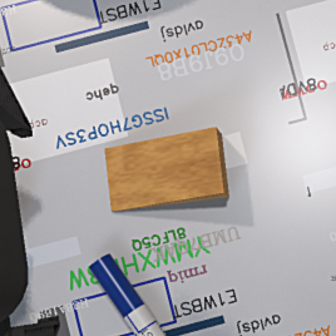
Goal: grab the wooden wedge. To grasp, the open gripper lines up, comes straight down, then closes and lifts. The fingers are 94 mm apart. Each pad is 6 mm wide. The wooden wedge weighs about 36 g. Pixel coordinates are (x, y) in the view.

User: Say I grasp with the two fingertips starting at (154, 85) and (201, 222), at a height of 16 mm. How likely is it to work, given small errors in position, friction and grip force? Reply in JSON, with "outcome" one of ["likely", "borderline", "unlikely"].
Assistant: {"outcome": "likely"}
